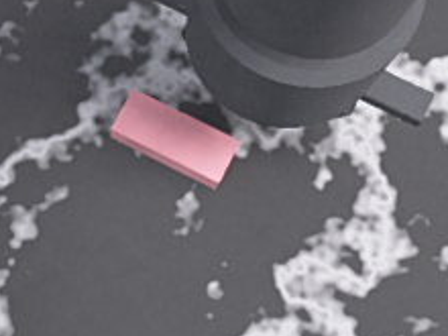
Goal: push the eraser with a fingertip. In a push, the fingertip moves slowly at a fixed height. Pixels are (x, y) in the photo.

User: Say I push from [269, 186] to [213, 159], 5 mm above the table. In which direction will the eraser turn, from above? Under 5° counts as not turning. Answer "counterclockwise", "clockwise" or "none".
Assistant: none
